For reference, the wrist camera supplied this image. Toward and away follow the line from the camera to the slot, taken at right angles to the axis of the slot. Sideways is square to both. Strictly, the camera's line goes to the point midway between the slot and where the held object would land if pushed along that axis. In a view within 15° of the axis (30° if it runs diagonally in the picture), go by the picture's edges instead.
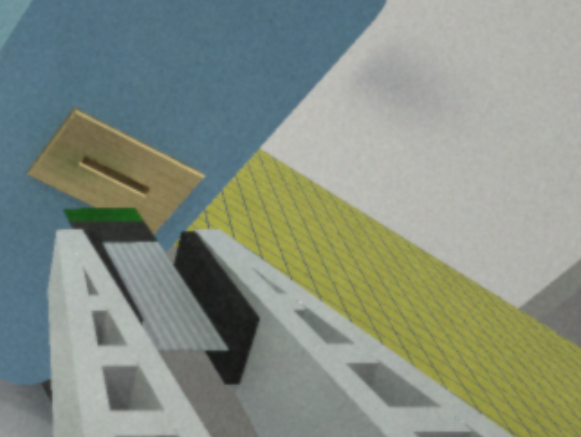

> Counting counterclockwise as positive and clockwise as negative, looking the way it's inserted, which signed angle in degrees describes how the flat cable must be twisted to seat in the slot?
-26°
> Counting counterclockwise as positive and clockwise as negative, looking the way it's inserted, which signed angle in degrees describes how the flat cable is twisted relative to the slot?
26°
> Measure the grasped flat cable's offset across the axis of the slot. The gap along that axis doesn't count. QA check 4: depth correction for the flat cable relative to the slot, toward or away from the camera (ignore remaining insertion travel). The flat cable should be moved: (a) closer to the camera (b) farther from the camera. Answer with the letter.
a
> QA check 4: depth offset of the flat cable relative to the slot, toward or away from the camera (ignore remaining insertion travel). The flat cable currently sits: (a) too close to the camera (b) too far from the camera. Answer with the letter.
b
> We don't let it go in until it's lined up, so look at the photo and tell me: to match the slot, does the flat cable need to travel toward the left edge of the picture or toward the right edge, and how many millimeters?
Toward the right edge, 4.7 mm
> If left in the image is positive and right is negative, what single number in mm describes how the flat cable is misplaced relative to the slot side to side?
+4.7 mm
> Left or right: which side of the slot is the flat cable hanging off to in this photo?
left
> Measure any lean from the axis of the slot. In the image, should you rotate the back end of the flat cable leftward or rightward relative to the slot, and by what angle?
Leftward, 5°
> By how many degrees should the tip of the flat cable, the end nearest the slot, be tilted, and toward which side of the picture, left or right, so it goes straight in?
5° to the right
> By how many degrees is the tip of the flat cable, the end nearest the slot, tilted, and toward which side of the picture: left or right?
5° to the left
